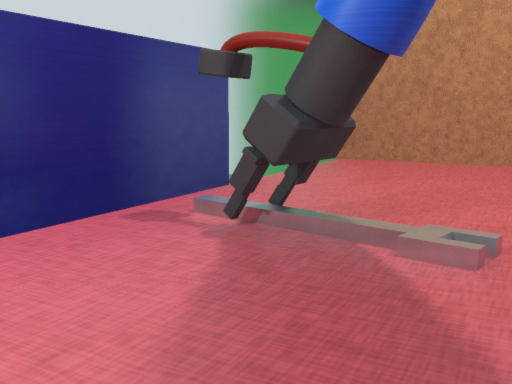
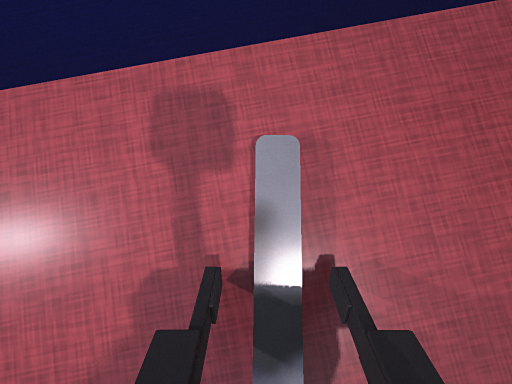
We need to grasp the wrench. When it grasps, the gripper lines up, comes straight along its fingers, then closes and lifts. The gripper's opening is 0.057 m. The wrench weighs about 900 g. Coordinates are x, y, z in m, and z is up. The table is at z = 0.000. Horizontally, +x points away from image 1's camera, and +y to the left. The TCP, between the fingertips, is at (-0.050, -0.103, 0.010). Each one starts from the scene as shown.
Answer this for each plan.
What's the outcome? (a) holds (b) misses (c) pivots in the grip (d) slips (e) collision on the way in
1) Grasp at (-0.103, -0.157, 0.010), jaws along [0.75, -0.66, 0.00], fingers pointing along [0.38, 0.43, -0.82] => a
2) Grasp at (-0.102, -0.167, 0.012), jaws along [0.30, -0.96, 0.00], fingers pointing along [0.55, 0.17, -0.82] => d
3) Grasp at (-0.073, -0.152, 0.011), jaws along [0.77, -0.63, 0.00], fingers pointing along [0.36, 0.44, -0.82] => c
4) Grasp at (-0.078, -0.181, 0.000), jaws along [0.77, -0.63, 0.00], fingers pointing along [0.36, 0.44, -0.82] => e
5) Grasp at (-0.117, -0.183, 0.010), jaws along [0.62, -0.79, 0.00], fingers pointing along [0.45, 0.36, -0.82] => c
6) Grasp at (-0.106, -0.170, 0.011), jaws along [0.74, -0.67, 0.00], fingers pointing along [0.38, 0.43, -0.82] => a
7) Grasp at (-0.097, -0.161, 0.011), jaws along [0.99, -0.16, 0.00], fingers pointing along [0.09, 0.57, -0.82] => d
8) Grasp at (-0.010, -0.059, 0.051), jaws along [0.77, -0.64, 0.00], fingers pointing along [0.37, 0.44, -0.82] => b
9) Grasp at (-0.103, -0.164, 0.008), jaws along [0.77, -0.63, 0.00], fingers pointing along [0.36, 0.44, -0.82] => a
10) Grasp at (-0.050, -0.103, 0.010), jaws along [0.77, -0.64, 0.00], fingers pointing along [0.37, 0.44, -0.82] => c
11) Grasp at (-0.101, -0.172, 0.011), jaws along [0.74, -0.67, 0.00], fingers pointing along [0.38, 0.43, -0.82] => a
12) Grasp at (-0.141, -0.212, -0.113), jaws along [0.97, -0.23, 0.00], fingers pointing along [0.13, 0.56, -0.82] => e
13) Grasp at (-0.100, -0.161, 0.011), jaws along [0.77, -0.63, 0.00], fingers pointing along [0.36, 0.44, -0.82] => a
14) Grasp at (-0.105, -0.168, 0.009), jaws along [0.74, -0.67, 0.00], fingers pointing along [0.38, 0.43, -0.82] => a
